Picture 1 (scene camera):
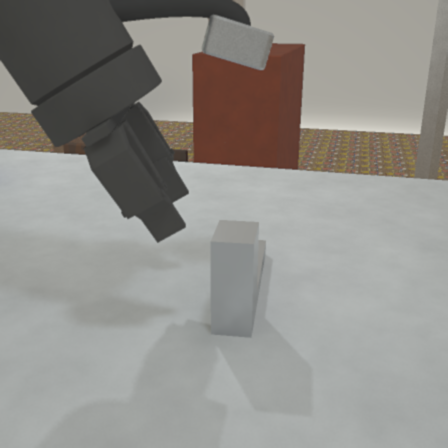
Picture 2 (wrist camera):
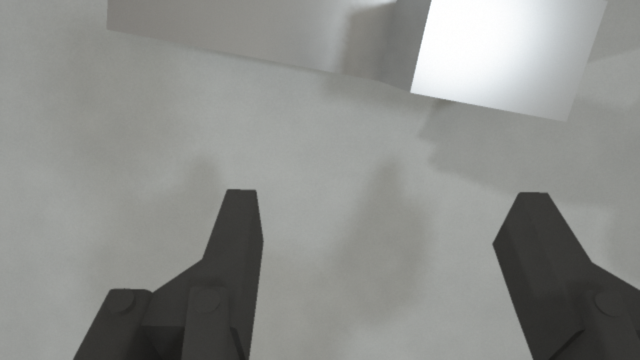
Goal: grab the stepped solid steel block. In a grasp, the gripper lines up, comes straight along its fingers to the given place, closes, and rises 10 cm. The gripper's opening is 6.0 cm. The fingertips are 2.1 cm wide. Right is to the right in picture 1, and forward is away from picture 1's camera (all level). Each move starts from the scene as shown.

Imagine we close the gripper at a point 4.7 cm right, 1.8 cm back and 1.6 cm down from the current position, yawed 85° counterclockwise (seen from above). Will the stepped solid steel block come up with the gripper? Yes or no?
Yes

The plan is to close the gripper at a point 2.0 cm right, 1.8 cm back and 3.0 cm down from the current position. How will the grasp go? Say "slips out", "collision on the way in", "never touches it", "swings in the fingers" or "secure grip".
slips out

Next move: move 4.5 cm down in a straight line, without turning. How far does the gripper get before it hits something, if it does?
All the way

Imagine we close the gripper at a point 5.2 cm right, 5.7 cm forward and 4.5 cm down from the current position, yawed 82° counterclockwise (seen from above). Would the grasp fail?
Yes

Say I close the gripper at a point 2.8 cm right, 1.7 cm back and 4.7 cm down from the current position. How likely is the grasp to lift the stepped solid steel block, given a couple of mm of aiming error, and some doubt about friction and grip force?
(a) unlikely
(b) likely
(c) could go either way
b

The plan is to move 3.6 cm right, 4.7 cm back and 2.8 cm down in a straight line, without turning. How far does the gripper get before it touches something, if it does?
About 4.8 cm
